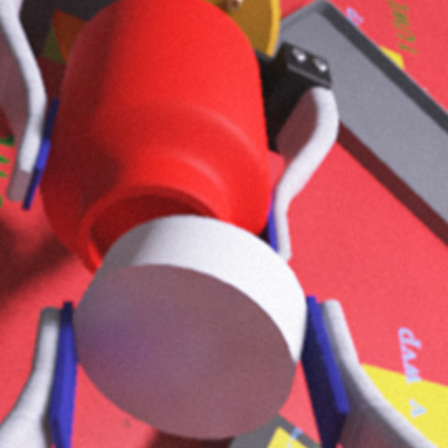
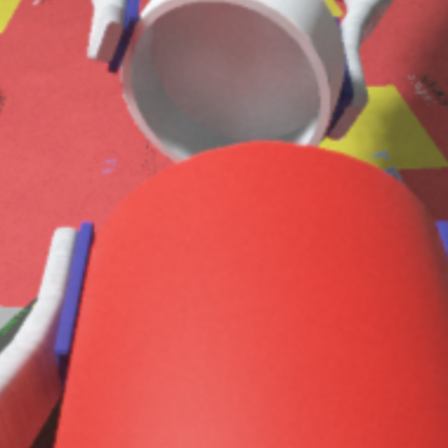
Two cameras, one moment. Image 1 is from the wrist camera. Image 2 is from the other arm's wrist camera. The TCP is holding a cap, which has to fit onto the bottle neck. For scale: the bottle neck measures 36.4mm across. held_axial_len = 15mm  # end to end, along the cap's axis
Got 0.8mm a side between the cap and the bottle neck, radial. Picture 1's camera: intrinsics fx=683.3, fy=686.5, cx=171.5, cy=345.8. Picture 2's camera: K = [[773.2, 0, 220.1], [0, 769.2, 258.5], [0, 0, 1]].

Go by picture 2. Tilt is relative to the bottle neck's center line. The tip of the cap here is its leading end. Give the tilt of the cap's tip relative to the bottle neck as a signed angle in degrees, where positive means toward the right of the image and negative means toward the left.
-16°
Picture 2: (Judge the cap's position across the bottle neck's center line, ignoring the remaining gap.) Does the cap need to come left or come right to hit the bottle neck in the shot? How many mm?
Right, 6.4 mm
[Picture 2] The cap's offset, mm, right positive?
-6.4 mm
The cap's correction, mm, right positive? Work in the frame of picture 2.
6.4 mm
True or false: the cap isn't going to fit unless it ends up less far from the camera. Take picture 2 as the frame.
False
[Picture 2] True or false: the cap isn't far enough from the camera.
True
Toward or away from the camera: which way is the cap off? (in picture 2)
Toward the camera
